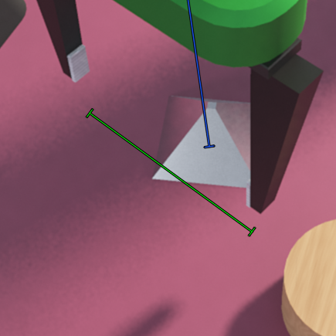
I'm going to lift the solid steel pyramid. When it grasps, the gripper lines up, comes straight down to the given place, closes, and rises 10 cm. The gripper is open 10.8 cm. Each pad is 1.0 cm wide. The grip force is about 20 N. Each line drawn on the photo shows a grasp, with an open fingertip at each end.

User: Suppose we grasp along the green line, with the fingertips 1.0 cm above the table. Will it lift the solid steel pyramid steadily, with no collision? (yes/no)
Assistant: no
